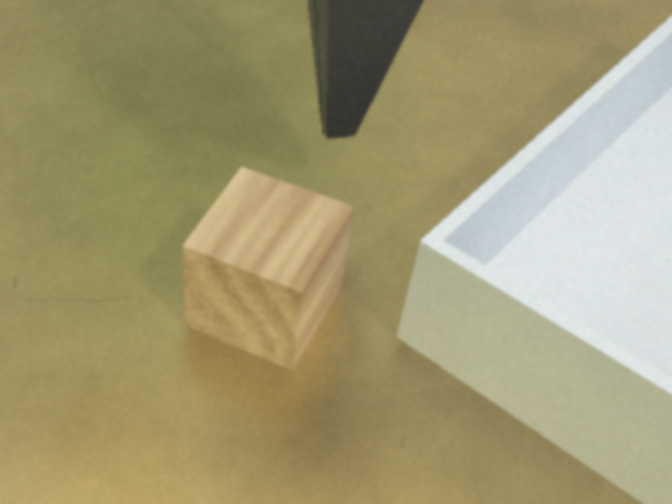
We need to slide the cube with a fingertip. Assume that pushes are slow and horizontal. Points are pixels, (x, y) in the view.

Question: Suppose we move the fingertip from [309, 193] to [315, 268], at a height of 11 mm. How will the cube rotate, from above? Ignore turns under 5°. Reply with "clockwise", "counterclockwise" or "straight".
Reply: clockwise
